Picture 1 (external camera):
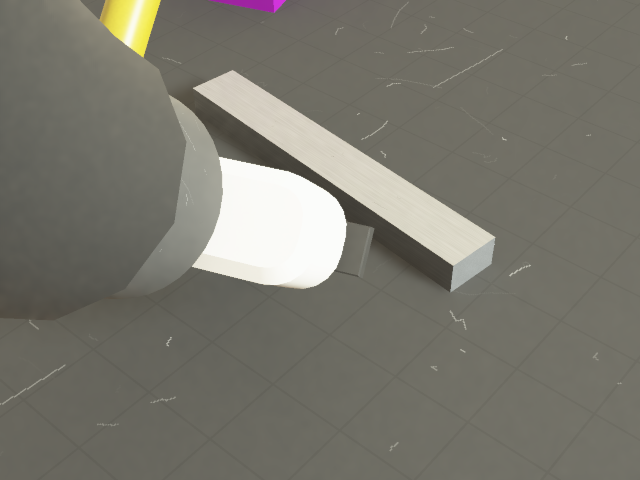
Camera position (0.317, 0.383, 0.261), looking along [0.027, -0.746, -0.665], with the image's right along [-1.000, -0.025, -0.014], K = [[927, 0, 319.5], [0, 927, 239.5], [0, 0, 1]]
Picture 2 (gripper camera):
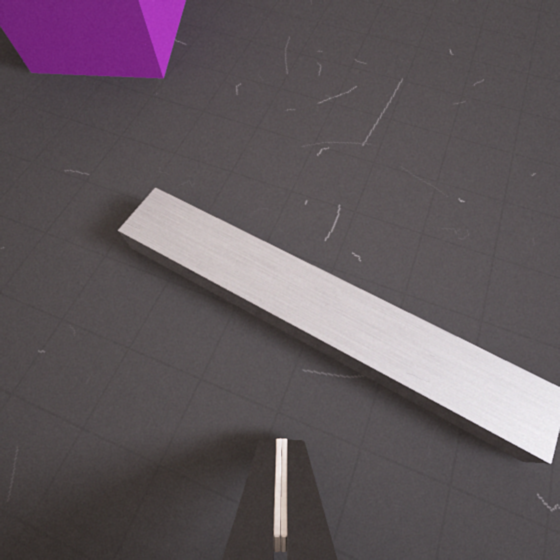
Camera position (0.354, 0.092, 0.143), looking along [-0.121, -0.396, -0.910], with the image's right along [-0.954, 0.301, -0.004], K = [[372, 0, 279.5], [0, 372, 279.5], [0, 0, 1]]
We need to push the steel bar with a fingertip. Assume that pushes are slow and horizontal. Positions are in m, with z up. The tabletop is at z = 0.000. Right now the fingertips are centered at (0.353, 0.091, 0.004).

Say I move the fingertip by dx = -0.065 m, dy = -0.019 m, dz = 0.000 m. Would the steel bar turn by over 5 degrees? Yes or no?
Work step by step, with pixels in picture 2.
The push goes from (281, 445) to (427, 336).
In picture 2, it goes mostly right.
The center of mass is at (319, 310).
The push's line passes below the center of mass.
Pushing right, below the center of mass, turns it counterclockwise.
Answer: Yes
